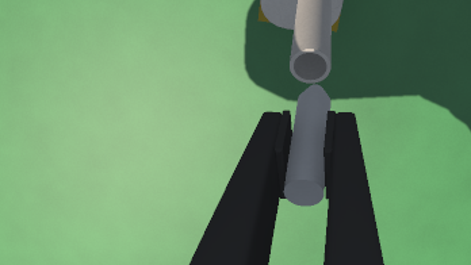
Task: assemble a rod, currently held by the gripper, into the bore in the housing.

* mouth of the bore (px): (310, 66)
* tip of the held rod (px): (315, 90)
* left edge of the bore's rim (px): (293, 65)
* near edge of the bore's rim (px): (310, 52)
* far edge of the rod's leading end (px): (315, 96)
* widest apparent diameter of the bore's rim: 33 px
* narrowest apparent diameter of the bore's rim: 27 px
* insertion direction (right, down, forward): [-0.02, -0.63, 0.77]
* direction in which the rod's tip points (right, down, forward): [0.03, -0.63, 0.77]
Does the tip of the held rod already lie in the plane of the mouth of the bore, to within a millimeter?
no
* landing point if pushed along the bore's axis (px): (316, 69)
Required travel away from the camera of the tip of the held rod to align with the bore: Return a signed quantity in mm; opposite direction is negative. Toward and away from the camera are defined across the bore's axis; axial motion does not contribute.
-1.0
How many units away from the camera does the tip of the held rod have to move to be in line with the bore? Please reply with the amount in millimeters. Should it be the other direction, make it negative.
-1.0
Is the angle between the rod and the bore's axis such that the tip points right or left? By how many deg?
right, 2°
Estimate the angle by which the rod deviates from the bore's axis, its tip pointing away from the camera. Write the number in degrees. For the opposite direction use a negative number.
0
